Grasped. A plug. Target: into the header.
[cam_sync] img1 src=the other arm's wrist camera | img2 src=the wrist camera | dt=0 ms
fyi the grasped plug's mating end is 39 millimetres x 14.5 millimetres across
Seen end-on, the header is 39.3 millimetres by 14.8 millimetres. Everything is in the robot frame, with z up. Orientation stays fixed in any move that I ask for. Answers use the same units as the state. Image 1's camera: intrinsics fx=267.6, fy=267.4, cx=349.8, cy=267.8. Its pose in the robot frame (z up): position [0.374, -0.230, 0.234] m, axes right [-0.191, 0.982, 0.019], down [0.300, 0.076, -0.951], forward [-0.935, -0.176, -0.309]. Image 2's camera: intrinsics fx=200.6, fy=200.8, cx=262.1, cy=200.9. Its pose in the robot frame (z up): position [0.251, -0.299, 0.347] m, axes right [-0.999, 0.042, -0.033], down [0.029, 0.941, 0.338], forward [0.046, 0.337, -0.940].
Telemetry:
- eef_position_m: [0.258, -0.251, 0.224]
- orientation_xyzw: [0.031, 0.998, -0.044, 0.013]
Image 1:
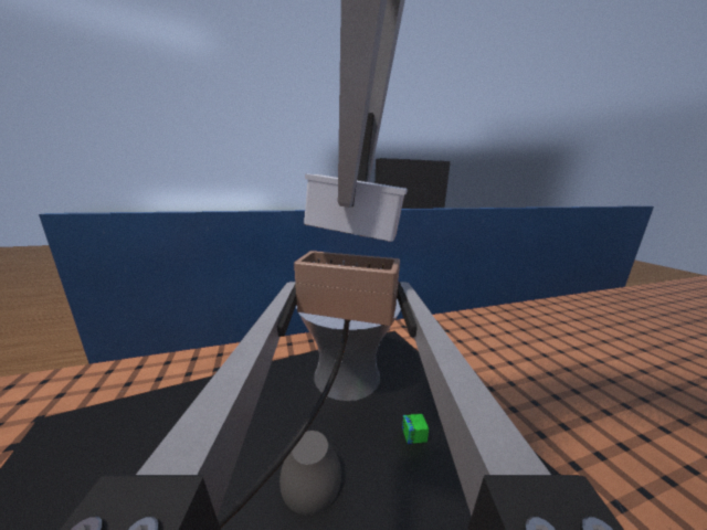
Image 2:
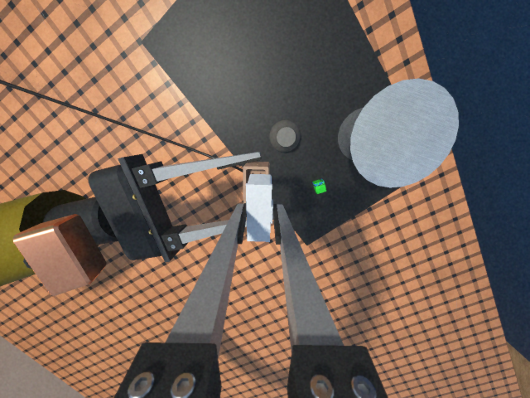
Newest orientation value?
[0.031, 0.998, -0.044, 0.013]
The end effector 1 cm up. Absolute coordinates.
[0.258, -0.251, 0.234]
